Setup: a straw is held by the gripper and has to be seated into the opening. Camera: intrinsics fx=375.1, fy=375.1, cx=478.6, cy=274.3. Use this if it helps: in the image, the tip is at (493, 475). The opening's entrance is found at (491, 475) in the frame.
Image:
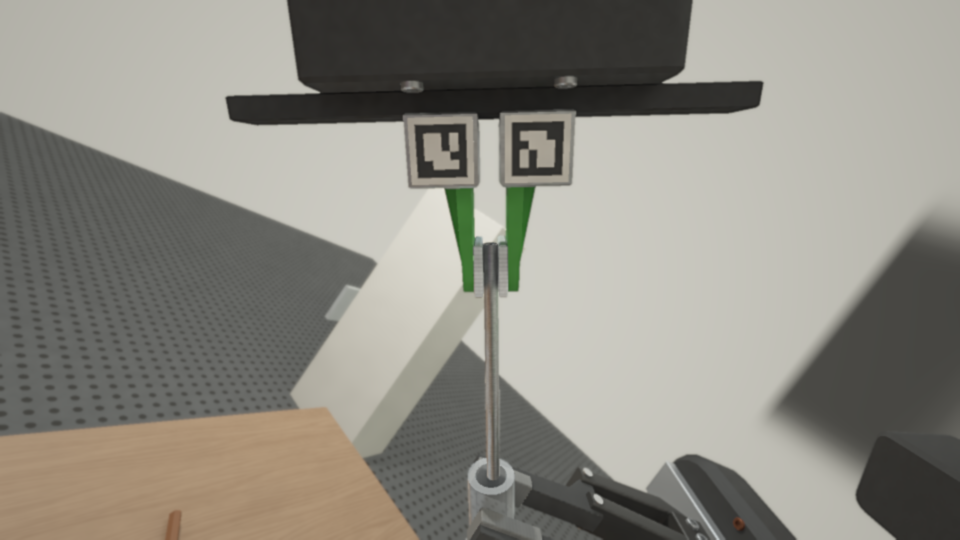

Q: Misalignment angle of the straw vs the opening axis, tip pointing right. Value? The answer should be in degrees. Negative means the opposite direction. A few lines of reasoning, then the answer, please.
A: Tip at (493, 475)
50 mm back along its center line: (491, 343)
If it were straight, that would be at (491, 343)
The difference has a component of 0.0 px left
At about 3.25 px/mm, that's 0.0 / 3.25 = 0.0 mm
Its rear end leans asin(0.0 / 50) = 0° that way
=> 0
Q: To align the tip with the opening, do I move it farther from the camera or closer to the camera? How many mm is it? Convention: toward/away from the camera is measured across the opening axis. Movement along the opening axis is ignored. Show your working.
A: Tip at (493, 475), opening at (491, 475)
Gap along the axis ≈ 8.3 mm
Pushed straight in, it lands at (493, 494)
Its miss has a component of 19.3 px closer to the camera
Scale that way ≈ 2.25 px/mm
Offset = 19.3 / 2.25 = 8.6 mm
=> Farther, 8.6 mm
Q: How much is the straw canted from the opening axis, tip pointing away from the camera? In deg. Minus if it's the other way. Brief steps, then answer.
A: If it were straight, the straw would be seen about 46° from end-on
It's seen about 46° from end-on
Its rear end leans 46 - 46 = 0°
=> 0
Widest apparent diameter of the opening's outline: 31 px
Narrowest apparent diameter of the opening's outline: 25 px
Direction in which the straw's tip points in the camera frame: [0.02, 0.96, 0.28]
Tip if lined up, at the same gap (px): (490, 456)
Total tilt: 0°
